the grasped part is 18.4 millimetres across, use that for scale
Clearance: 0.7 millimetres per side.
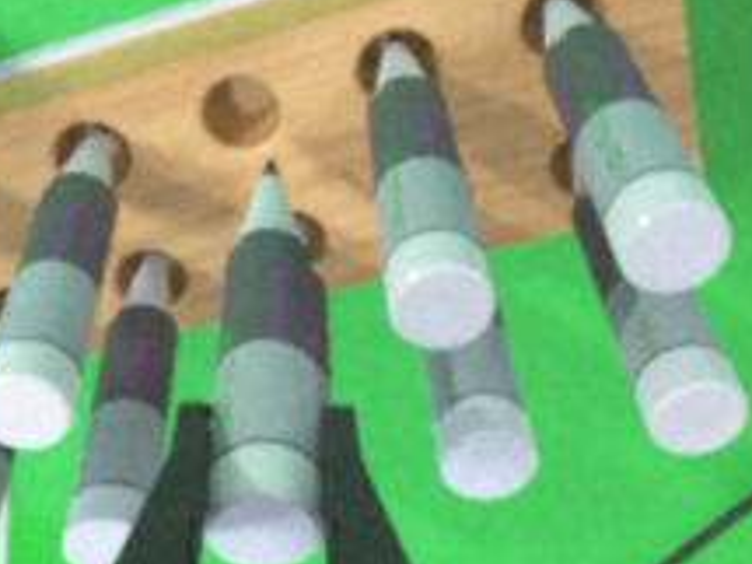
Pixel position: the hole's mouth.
(241, 116)
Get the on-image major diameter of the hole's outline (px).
81 px
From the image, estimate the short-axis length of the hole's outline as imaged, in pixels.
72 px
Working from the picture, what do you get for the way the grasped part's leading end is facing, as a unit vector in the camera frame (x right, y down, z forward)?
[0.00, -0.60, 0.80]
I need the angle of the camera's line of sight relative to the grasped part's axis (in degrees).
29 deg
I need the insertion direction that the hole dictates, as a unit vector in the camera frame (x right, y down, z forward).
[0.00, -0.60, 0.80]
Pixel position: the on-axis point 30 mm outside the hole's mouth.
(237, 178)
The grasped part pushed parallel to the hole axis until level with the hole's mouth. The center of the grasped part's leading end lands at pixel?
(272, 131)
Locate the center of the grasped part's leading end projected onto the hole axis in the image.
(239, 146)
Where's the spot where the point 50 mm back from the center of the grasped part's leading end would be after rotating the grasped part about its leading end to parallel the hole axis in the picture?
(269, 283)
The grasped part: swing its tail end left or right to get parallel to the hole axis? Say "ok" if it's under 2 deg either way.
ok
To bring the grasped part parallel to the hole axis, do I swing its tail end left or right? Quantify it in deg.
0 deg
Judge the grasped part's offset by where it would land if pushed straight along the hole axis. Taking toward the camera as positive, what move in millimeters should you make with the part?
3.7 mm
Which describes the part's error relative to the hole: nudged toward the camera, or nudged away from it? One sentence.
It's nudged away from the camera.
